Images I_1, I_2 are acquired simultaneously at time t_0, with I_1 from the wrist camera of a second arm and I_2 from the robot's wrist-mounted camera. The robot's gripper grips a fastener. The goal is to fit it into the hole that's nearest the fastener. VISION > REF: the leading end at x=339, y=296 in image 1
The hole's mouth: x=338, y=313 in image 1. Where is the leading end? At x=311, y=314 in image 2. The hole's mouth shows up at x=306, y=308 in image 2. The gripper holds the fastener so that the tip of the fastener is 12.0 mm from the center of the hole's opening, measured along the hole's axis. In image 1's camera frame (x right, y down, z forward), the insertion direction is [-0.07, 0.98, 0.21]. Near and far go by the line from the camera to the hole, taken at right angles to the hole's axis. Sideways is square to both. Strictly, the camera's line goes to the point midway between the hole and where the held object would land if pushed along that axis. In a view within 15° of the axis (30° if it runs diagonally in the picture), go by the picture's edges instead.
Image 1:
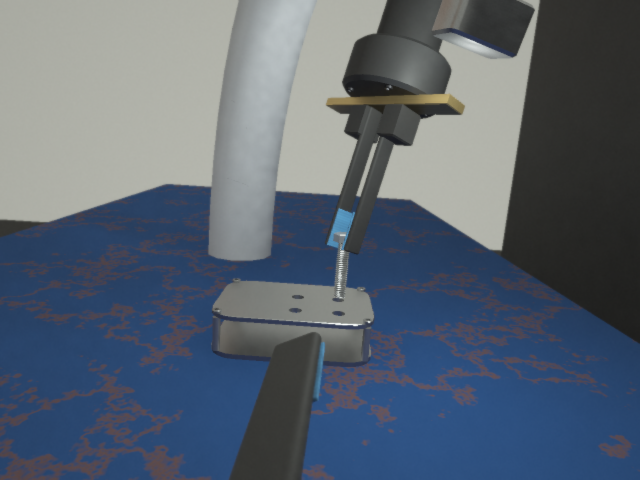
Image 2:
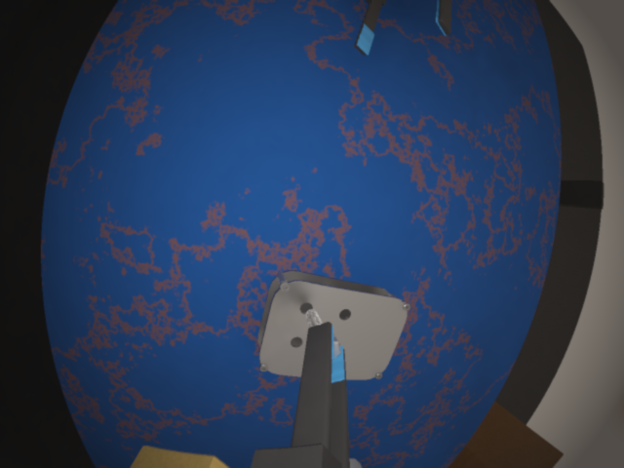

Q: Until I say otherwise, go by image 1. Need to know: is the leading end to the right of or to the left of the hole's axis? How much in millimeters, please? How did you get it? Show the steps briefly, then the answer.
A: Leading end at x=339, y=296, hole at x=338, y=313
Gap along the axis ≈ 12.0 mm
Pushed straight in, it lands at x=337, y=313
Its miss has a component of 0.7 px left
Scale that way ≈ 1.51 px/mm
Offset = 0.7 / 1.51 = 0.5 mm
Answer: 0.5 mm left
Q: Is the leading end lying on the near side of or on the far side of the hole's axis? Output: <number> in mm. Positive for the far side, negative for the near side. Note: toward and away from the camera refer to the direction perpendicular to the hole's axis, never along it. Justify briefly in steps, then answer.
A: Image 1: leading end at x=339, y=296, hole at x=338, y=313
Image 2: leading end at x=311, y=314, hole at x=306, y=308
Let g be the gap along the axis, d the offset away from image 1's camera, and s the offset to the right in image 1
s ≈ -0.4 mm
In image 1 it looks 10.9 mm out along the axis: 0.93 g + 0.36 d = 10.9
In image 2 it looks 1.0 mm across the axis (right is positive): -0.67 d - 0.74 s = 1.0
Solving: g = 12.1 mm, d = -1.1 mm
Answer: -1.1
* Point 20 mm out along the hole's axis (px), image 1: x=340, y=284
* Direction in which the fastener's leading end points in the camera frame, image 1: [-0.08, 0.98, 0.17]
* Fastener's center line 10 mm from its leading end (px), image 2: x=314, y=322
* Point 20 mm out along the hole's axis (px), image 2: x=313, y=321
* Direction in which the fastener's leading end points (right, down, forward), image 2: [-0.20, -0.15, 0.97]
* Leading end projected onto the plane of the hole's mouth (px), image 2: x=307, y=307
